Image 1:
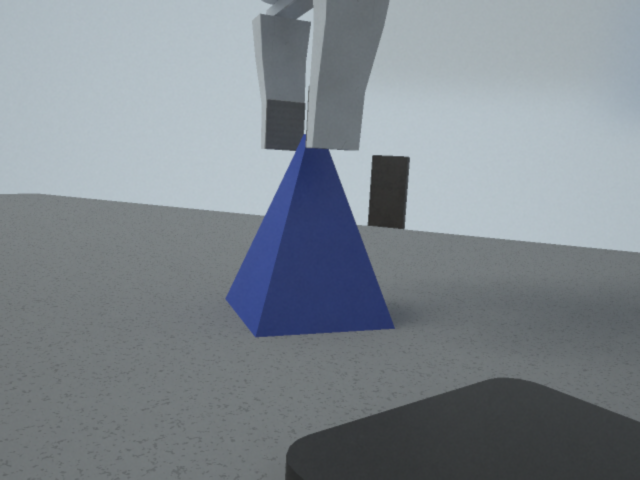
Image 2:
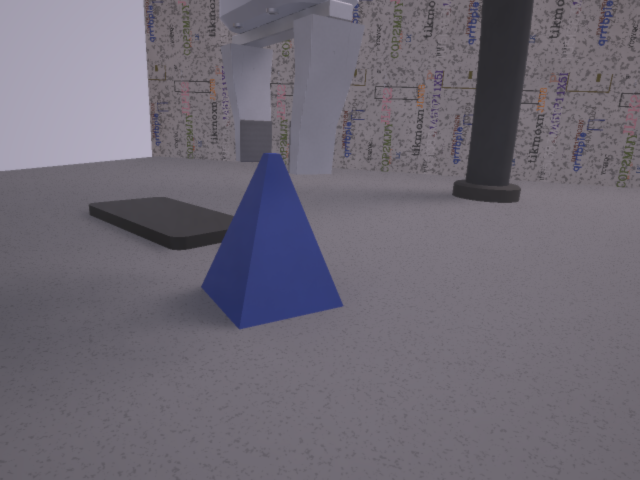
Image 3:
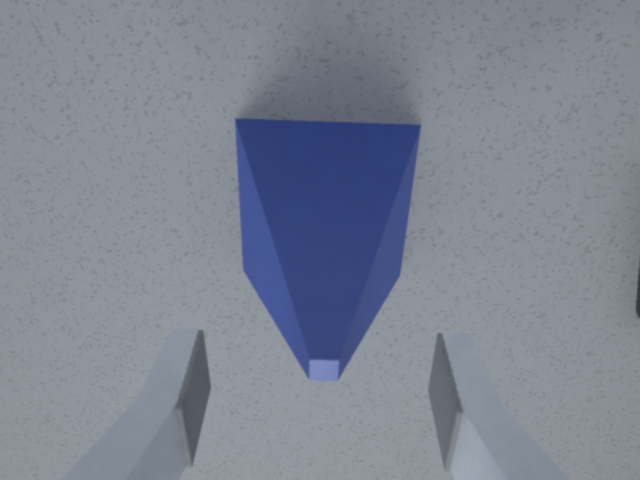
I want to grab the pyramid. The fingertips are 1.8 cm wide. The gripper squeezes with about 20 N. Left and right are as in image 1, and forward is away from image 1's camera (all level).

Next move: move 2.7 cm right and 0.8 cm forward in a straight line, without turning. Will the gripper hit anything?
No.
